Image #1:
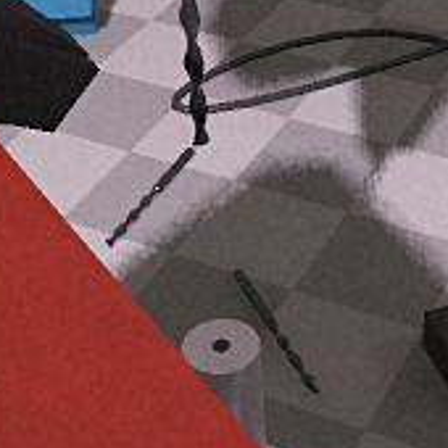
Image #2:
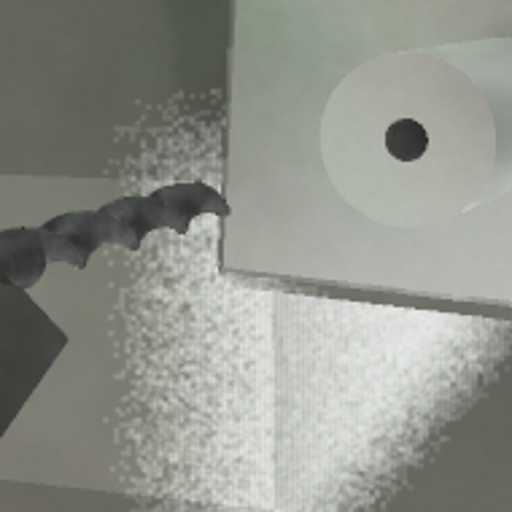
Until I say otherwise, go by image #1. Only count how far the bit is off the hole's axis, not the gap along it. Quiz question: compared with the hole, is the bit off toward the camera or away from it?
Toward it
